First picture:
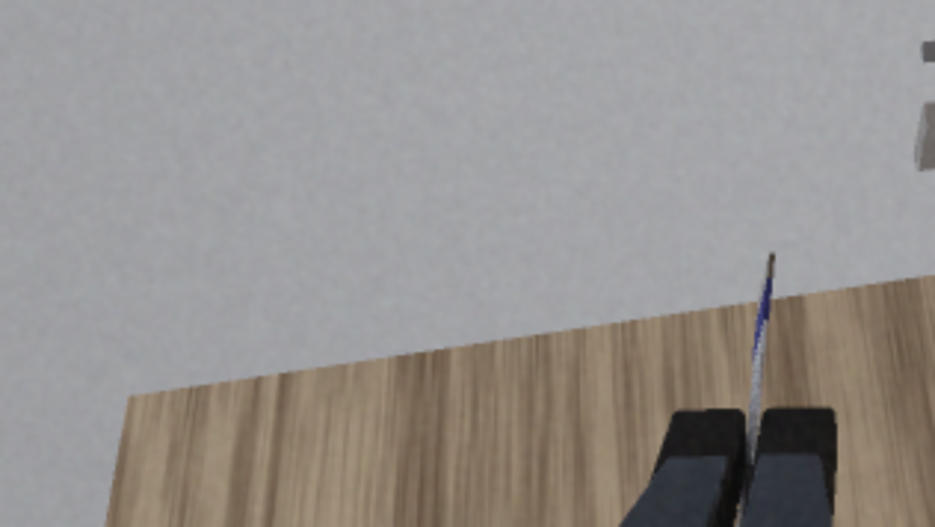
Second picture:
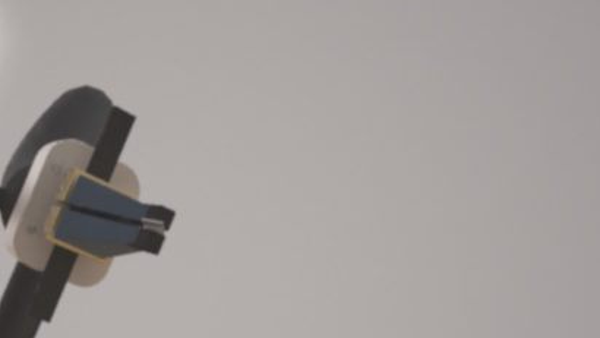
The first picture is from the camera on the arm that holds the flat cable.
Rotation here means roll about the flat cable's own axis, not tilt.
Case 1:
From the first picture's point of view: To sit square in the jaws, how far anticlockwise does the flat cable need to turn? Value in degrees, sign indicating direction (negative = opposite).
13.3

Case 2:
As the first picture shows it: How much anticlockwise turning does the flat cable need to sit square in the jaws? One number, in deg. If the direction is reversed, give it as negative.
13.3
